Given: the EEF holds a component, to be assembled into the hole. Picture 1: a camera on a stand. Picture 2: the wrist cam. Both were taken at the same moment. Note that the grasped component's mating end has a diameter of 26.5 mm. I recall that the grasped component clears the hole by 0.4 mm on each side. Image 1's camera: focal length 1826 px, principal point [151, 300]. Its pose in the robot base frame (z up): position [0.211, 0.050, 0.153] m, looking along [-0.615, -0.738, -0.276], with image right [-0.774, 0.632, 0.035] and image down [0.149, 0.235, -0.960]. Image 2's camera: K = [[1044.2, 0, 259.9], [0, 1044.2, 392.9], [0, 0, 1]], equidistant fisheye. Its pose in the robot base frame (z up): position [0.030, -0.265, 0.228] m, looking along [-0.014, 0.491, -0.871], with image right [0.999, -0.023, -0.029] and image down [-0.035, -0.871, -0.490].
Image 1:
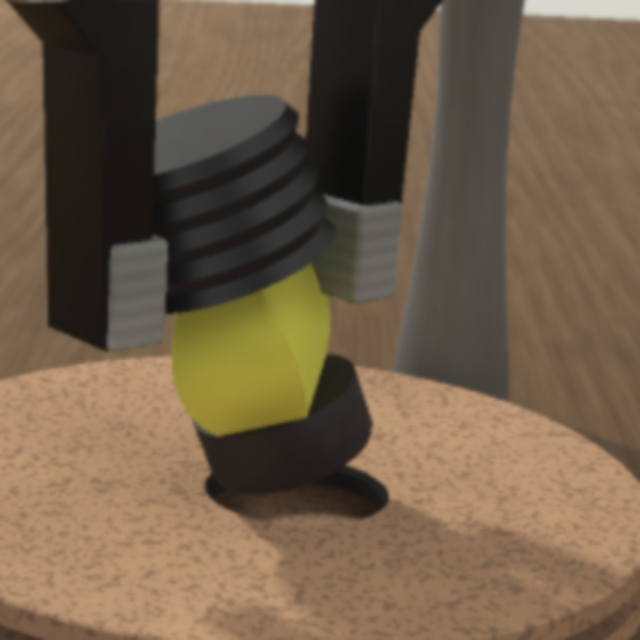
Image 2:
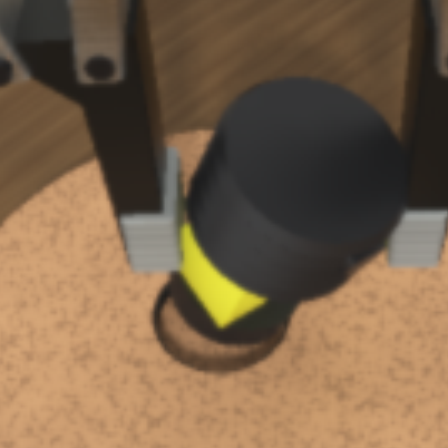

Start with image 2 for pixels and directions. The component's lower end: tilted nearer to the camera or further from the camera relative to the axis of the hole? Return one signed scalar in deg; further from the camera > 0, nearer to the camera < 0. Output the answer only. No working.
12
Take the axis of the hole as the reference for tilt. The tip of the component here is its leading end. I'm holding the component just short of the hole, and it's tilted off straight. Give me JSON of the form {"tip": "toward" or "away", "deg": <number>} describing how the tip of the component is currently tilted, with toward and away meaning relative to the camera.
{"tip": "away", "deg": 12}
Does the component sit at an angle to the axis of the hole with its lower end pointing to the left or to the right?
Left
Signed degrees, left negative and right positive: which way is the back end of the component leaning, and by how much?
+18°
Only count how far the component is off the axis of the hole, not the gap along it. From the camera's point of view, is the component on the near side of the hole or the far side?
The far side.
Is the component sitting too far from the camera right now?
Yes
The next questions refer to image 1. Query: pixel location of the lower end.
[293, 452]
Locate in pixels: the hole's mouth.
[296, 489]
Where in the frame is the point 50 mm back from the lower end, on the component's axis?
[191, 159]
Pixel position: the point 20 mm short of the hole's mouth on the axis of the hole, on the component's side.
[303, 369]
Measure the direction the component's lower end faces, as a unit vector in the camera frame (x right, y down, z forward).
[0.33, 0.89, 0.32]
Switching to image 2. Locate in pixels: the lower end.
[229, 288]
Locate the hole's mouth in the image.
[221, 313]
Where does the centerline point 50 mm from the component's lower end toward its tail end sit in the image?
[311, 167]
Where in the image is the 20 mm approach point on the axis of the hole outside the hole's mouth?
[215, 256]
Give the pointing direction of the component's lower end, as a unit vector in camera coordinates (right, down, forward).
[-0.29, 0.31, 0.90]
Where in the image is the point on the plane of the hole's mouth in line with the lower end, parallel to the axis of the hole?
[231, 308]
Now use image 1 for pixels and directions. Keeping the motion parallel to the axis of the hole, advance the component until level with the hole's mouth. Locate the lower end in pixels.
[291, 494]
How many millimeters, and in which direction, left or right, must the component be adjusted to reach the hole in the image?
0.8 mm, right
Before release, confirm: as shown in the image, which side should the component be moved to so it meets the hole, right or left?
Right
